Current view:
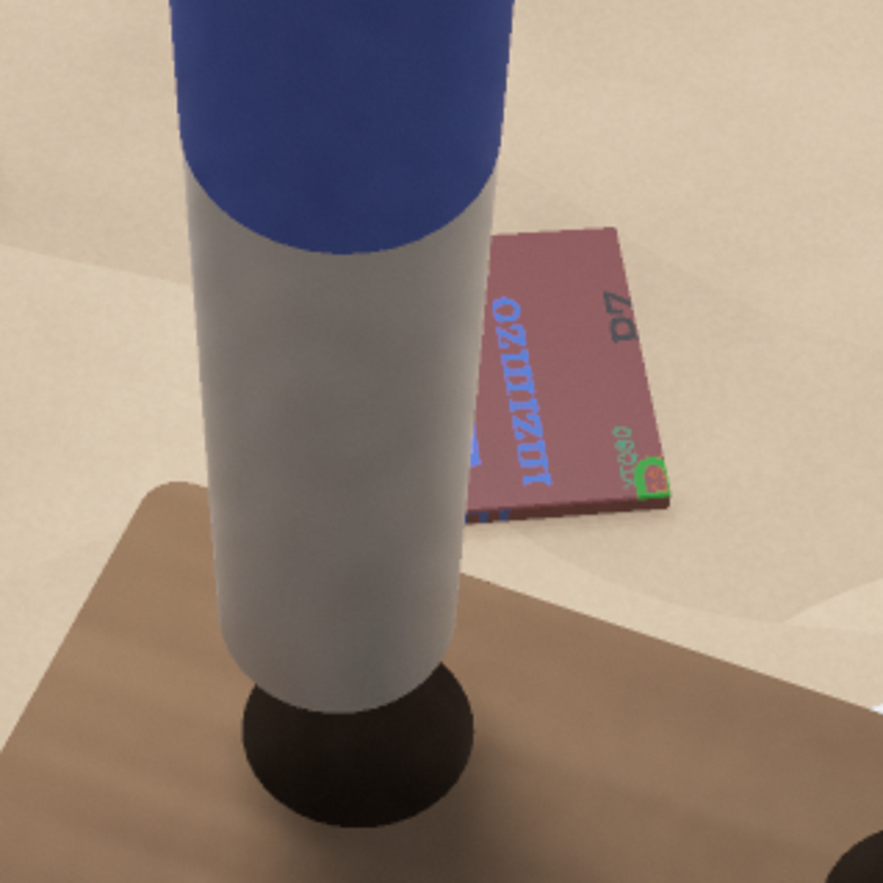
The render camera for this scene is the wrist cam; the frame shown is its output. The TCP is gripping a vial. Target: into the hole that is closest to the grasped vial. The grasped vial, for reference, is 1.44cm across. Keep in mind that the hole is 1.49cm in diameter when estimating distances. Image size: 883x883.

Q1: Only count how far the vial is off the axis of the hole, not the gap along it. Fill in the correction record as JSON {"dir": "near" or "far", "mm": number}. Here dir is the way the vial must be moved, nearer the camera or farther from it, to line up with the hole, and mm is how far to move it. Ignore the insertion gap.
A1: {"dir": "near", "mm": 1.1}
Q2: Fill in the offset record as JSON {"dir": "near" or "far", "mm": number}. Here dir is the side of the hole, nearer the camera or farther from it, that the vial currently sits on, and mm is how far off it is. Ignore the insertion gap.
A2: {"dir": "far", "mm": 1.1}
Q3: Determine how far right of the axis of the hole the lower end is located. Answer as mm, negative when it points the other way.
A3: -1.3
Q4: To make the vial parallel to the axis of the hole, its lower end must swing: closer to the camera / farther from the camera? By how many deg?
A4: 6 degrees closer
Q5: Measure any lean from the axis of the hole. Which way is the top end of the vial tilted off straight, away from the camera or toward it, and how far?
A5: Toward the camera, 6 degrees
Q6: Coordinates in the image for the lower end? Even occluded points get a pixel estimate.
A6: (337, 614)
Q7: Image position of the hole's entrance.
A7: (358, 727)
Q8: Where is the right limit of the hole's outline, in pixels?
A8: (473, 727)
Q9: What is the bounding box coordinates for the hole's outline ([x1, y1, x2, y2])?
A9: [241, 632, 473, 828]
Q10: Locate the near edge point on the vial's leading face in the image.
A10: (337, 709)
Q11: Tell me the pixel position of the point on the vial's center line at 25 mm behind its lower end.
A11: (339, 385)
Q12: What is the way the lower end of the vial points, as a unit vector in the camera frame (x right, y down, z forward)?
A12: [-0.08, 0.41, 0.91]
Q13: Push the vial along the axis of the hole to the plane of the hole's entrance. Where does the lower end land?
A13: (338, 713)
